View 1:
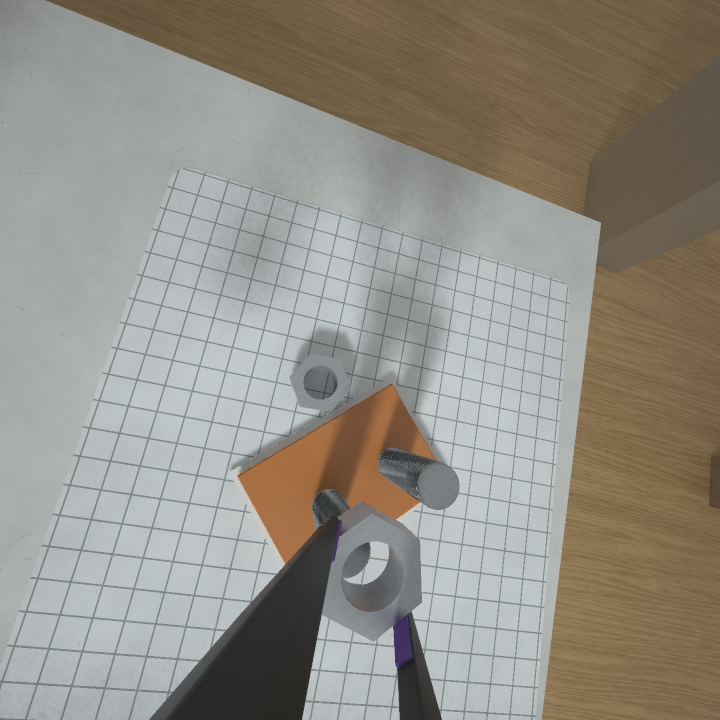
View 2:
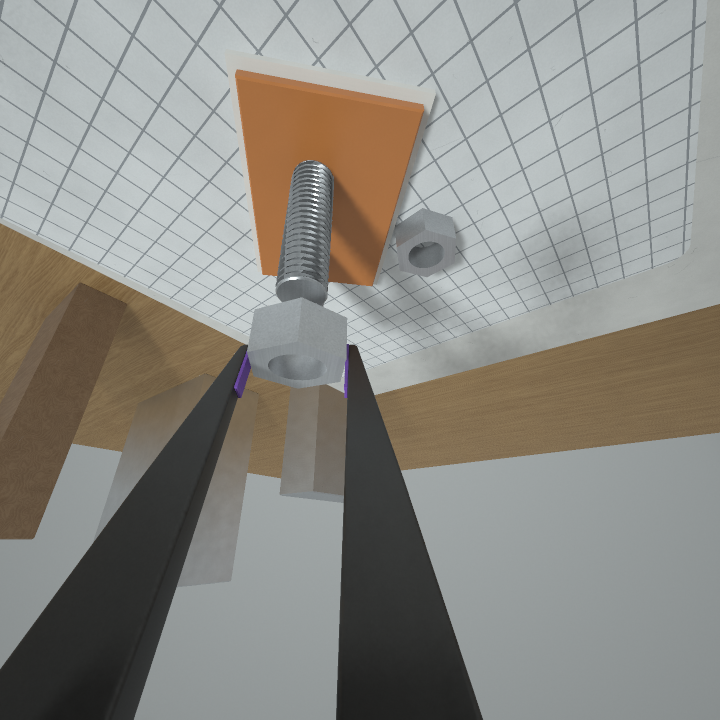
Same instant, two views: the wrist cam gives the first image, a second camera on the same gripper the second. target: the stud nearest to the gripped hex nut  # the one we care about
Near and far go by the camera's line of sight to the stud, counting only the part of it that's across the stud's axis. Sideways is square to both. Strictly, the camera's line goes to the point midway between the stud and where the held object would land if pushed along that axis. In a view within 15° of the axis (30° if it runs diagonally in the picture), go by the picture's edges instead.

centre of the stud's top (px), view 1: (347, 552)
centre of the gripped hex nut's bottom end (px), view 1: (362, 554)
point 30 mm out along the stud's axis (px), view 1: (359, 583)
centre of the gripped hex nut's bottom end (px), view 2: (301, 327)
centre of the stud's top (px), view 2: (301, 295)
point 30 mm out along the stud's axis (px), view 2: (295, 353)
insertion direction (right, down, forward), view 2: [0.00, -0.88, 0.47]
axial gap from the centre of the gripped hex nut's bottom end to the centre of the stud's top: 0.013 m
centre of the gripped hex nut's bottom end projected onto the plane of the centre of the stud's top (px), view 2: (303, 303)
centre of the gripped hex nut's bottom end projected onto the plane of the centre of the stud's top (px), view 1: (356, 542)
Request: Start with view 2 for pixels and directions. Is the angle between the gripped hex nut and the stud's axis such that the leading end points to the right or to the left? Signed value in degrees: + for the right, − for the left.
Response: 0
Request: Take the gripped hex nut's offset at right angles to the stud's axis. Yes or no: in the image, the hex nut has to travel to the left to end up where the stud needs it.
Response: Yes
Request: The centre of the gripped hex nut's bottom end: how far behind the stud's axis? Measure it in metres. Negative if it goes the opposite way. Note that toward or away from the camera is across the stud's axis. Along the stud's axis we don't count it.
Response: 0.006
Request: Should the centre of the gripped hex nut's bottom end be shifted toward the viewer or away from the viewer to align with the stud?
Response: toward
